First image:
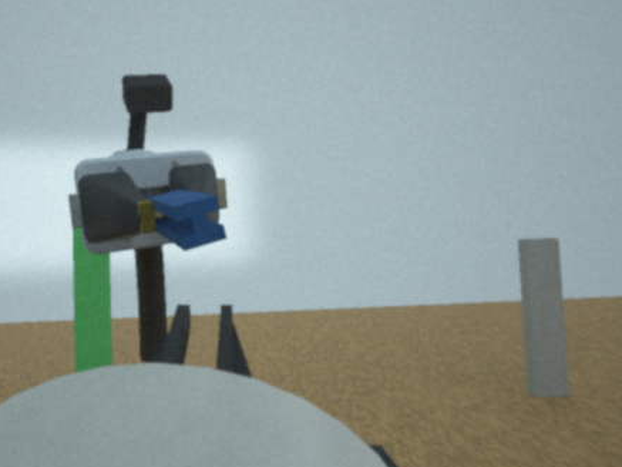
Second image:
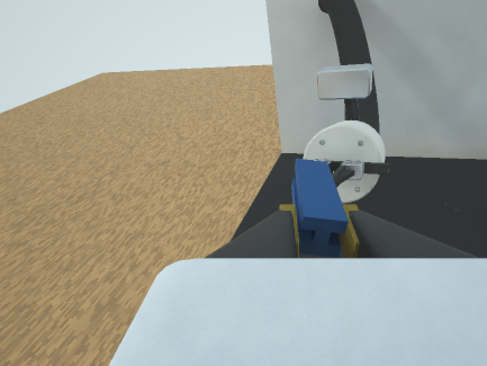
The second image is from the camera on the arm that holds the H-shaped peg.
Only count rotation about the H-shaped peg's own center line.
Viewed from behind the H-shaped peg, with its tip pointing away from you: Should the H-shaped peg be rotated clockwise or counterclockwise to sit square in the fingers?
Counterclockwise

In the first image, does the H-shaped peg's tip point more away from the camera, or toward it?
Toward
